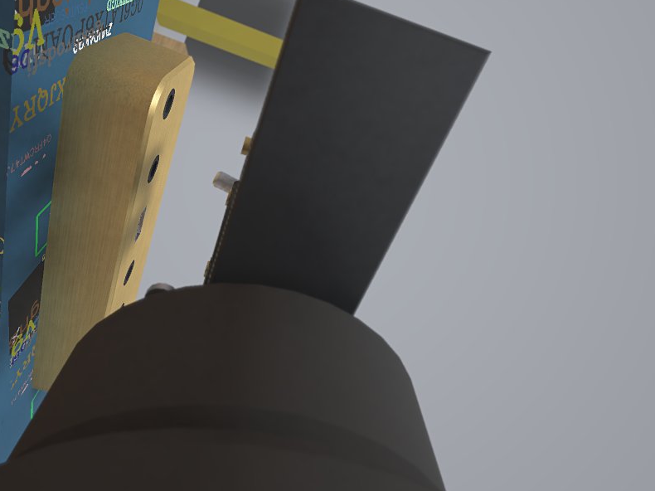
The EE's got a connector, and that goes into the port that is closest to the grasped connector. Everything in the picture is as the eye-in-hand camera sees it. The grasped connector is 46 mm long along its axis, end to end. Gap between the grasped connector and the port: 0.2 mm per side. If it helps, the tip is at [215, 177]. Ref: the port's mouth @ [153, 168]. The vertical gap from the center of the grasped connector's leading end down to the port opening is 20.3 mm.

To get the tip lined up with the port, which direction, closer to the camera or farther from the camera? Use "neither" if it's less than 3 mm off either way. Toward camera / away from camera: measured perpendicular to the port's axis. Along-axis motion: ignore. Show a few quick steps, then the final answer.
Tip at [215, 177], port at [153, 168]
Gap along the axis ≈ 20.3 mm
Pushed straight in, it lands at [153, 156]
Its miss has a component of 3.7 px closer to the camera
Scale that way ≈ 0.59 px/mm
Offset = 3.7 / 0.59 = 6.3 mm
Final answer: Farther
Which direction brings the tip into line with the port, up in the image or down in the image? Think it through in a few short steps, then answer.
Tip at [215, 177], port at [153, 168]
Gap along the axis ≈ 20.3 mm
Pushed straight in, it lands at [153, 156]
Its miss has a component of 11.5 px up in the image
Scale that way ≈ 3.07 px/mm
Offset = 11.5 / 3.07 = 3.7 mm
Final answer: Down
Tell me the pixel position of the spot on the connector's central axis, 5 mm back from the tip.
[228, 184]
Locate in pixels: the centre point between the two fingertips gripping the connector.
[265, 197]
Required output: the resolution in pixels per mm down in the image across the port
3.0
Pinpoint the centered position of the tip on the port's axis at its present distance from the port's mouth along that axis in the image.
[212, 188]
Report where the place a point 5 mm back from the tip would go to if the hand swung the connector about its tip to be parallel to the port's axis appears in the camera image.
[229, 182]
